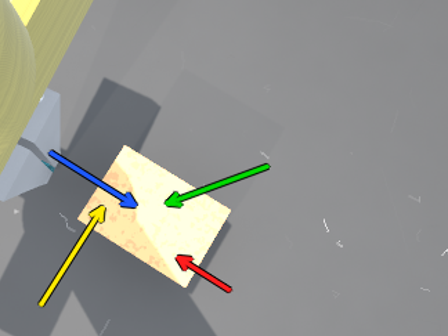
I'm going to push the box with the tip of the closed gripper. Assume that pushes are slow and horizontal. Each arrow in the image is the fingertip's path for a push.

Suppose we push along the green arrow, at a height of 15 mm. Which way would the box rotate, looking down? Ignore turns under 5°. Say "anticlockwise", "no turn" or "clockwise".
no turn
